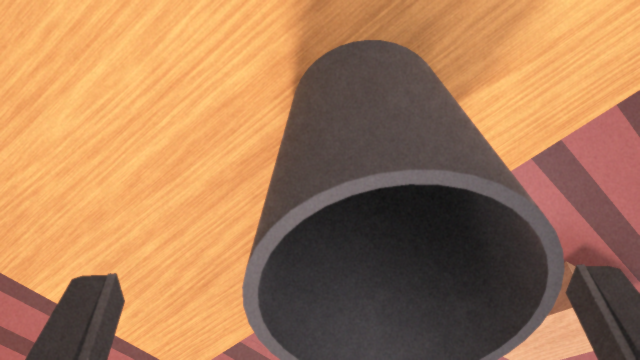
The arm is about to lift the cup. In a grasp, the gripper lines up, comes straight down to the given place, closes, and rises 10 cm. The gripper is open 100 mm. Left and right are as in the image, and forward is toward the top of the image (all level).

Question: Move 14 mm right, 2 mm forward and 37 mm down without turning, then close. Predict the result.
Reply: It's held firmly, and lifts cleanly.
